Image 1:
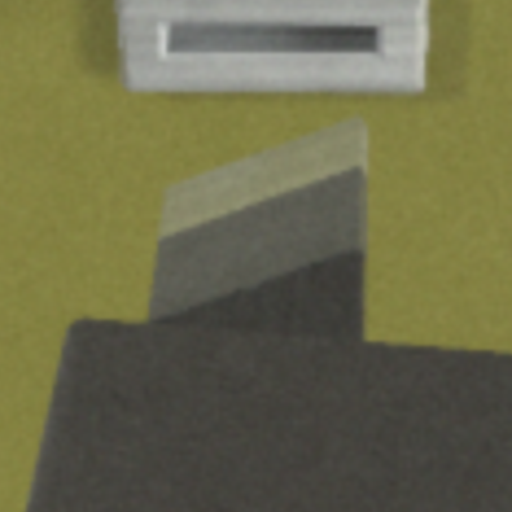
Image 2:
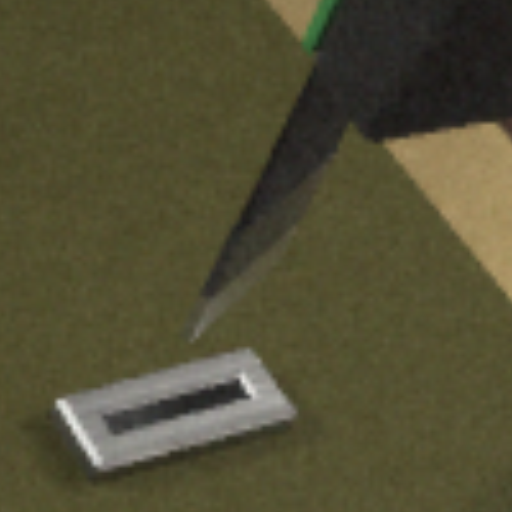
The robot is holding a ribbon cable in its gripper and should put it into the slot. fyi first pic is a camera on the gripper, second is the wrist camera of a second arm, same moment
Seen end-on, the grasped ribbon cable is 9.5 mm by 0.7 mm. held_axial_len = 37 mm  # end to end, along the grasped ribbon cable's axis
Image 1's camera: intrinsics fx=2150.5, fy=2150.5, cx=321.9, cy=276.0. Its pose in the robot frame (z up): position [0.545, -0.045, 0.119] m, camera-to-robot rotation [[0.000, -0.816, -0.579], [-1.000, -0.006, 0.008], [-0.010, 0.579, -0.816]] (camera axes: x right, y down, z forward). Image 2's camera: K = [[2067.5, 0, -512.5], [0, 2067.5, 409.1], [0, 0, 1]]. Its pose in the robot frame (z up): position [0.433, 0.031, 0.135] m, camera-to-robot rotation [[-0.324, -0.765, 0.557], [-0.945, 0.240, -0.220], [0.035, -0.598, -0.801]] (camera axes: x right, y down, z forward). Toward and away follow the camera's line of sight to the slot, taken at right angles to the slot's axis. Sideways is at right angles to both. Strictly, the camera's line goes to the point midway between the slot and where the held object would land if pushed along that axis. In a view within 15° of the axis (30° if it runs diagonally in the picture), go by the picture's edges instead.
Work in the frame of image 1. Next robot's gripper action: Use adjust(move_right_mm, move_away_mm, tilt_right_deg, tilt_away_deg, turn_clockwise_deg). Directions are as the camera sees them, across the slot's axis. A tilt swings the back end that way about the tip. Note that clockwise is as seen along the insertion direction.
adjust(0.0, 0.1, 0, 0, 24)
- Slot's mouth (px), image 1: (271, 42)
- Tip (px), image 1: (264, 158)
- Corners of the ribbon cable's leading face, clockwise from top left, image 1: (165, 188), (360, 115), (366, 128), (172, 200)
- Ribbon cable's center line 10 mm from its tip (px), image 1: (255, 291)
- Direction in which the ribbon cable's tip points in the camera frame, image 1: [0.02, -0.58, 0.81]
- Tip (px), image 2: (229, 299)
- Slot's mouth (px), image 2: (177, 403)
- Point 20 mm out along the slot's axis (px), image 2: (282, 196)
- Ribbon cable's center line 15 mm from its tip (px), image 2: (316, 128)
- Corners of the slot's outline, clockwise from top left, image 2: (102, 413), (239, 376), (252, 393), (114, 431)
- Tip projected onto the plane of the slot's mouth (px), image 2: (177, 403)
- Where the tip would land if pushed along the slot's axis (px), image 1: (271, 41)
